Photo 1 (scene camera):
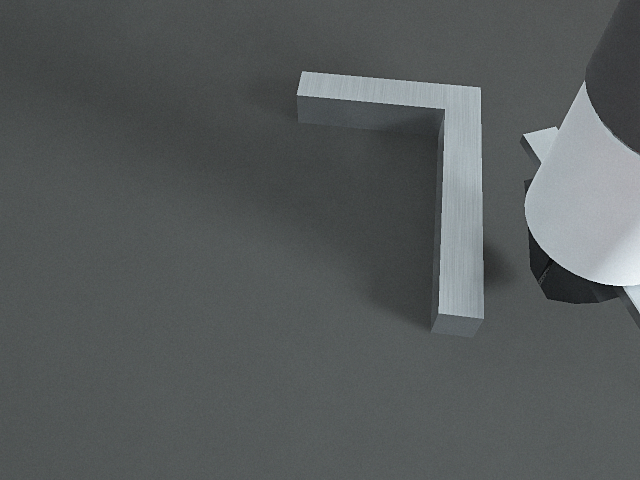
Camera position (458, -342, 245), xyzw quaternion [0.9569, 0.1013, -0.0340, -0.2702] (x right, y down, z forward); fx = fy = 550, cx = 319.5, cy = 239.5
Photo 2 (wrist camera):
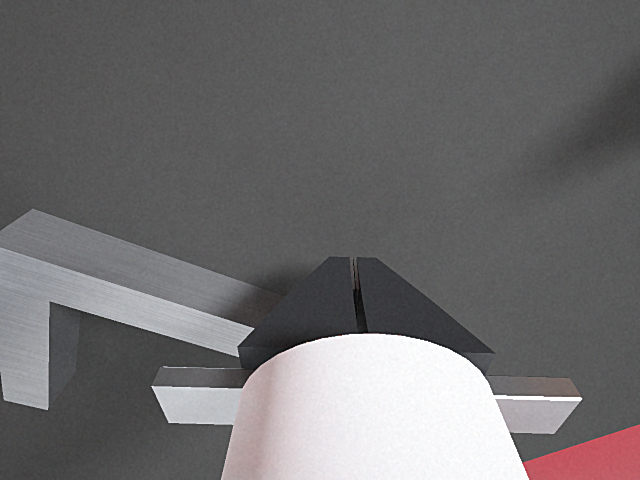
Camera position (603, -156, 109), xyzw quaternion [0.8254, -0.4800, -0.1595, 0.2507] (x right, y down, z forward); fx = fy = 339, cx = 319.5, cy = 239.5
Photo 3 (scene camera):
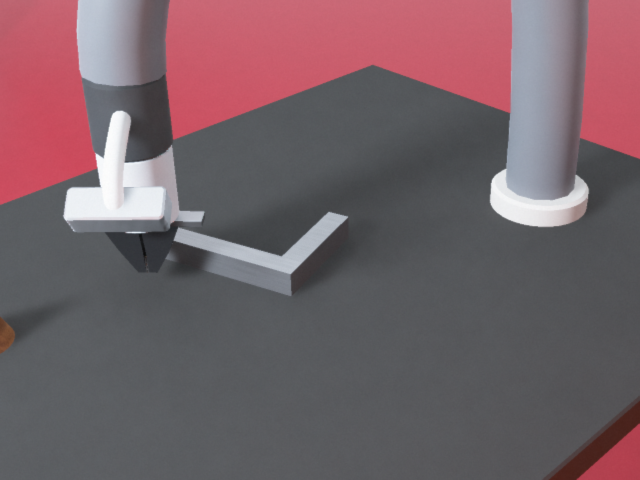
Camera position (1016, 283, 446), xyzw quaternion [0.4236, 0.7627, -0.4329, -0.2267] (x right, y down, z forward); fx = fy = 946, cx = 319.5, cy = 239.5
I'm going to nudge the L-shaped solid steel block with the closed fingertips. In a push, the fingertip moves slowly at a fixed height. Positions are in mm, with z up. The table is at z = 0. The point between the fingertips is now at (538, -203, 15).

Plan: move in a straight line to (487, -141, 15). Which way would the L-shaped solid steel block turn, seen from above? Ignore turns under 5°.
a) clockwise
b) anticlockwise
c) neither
c

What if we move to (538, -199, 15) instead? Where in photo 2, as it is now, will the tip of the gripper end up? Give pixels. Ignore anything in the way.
(340, 270)
